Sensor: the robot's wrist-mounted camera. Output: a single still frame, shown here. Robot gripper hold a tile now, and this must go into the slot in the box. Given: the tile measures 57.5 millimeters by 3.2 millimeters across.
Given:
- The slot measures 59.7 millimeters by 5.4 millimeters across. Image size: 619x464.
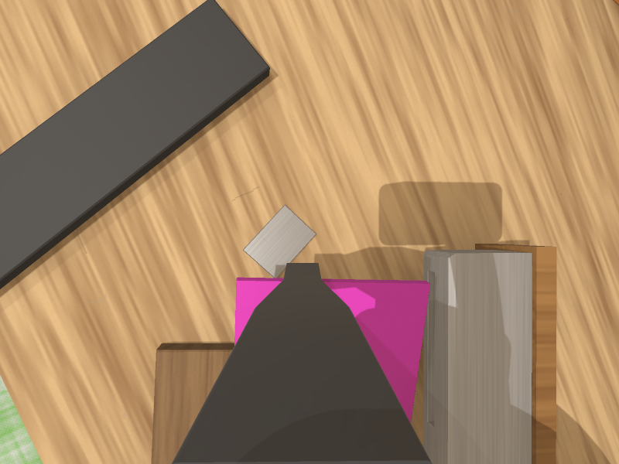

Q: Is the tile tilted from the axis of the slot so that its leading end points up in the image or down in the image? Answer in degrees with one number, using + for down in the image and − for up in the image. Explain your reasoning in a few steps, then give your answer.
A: Leading end at [418, 356]
10 mm back along its center line: [392, 356]
If it were straight, that would be at [392, 357]
The difference has a component of 0.9 px up in the image
At about 2.91 px/mm, that's 0.9 / 2.91 = 0.3 mm
Its back end leans asin(0.3 / 10) = 2° that way, so its leading end points down in the image
Answer: 2
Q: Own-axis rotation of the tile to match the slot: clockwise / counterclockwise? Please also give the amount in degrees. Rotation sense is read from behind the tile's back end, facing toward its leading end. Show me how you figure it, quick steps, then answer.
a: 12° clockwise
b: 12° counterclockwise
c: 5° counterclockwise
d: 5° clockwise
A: Across its leading end, its midline runs from [408, 424] to [428, 282]
Matched to the slot, that would run from [415, 434] to [421, 278]
So it's rolled about 12° clockwise
Answer: b
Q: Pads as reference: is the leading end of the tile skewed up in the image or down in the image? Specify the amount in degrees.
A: 4° down
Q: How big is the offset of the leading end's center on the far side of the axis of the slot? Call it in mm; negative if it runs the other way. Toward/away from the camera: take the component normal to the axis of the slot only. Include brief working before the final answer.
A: Leading end at [418, 356], slot at [430, 348]
Gap along the axis ≈ 8.6 mm
Pushed straight in, it lands at [440, 355]
Its miss has a component of 8.6 px closer to the camera
Scale that way ≈ 1.19 px/mm
Offset = 8.6 / 1.19 = 7.2 mm
Answer: -7.2
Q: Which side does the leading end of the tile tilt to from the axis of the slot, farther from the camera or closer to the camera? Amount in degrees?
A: 1° farther
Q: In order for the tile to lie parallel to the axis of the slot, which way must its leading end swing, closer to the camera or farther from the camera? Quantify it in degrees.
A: 1° closer
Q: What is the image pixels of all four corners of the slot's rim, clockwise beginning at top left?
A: [427, 271], [434, 272], [433, 428], [427, 421]
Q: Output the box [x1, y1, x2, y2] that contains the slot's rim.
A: [427, 271, 434, 428]
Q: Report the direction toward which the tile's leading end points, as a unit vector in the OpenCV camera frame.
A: [0.99, 0.04, 0.15]
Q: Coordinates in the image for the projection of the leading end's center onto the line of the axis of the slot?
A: [409, 349]
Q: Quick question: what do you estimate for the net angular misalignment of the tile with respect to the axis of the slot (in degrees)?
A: 2
